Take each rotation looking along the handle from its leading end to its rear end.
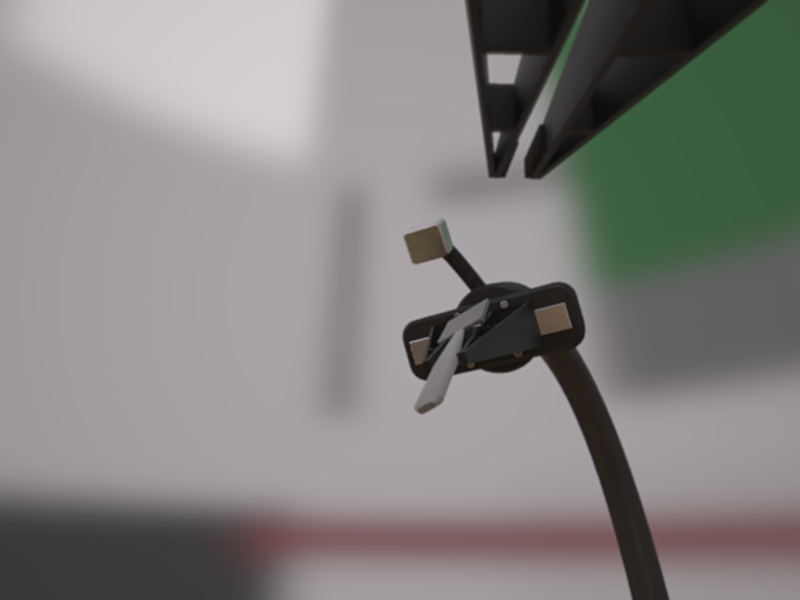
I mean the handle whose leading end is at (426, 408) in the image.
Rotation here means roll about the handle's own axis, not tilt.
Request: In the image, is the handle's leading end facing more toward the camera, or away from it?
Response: toward

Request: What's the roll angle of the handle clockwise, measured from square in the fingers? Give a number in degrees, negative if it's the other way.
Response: -16

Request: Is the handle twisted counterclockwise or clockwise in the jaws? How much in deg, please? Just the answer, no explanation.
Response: counterclockwise, 16°
